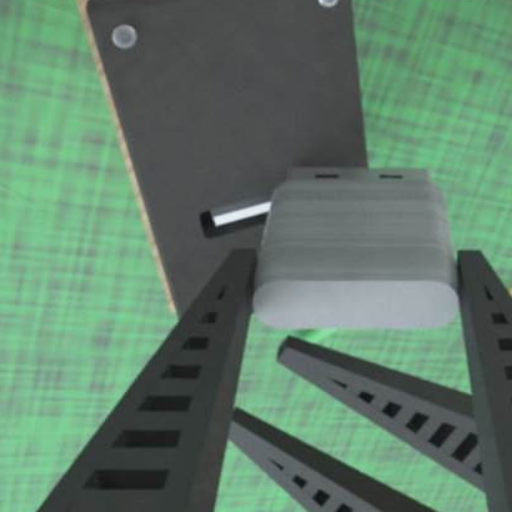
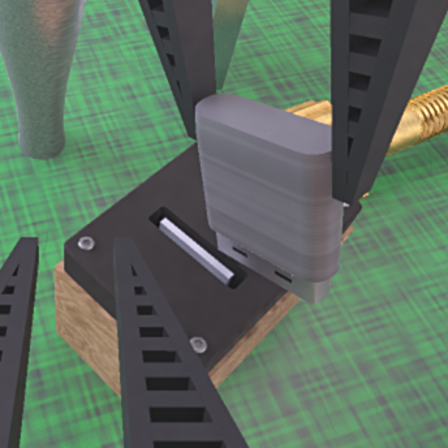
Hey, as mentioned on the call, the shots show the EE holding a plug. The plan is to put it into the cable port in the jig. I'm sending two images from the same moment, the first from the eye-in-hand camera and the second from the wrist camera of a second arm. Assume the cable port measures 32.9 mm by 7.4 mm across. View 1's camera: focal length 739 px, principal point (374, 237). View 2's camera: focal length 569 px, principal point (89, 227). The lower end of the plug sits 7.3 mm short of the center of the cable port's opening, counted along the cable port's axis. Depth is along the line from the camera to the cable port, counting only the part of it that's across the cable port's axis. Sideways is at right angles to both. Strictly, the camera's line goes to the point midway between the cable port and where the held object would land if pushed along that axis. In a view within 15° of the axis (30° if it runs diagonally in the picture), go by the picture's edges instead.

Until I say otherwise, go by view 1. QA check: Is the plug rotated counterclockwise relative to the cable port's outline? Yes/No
No
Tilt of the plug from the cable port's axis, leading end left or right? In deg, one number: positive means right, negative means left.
20.4
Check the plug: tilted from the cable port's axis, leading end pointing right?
Yes
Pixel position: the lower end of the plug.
(359, 180)
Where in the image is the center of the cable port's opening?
(270, 207)
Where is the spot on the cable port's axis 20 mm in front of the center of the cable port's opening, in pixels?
(295, 249)
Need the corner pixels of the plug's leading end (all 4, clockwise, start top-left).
(287, 166), (430, 167), (429, 194), (289, 194)
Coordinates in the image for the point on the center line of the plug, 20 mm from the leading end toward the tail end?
(358, 227)
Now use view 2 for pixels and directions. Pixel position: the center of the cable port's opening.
(196, 245)
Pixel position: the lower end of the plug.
(270, 268)
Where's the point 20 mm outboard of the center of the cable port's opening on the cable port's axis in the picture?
(211, 205)
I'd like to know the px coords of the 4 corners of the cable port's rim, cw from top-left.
(146, 218), (163, 205), (249, 275), (233, 290)
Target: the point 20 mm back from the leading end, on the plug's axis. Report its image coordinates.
(267, 211)
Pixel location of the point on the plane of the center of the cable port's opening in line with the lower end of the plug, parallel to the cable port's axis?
(262, 281)
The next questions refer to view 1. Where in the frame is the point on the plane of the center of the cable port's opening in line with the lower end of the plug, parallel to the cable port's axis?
(348, 168)
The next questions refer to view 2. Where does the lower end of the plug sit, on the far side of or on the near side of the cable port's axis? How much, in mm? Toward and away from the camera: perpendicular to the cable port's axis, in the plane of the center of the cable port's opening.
1.6 mm to the near side
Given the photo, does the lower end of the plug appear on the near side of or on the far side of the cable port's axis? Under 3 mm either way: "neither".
neither
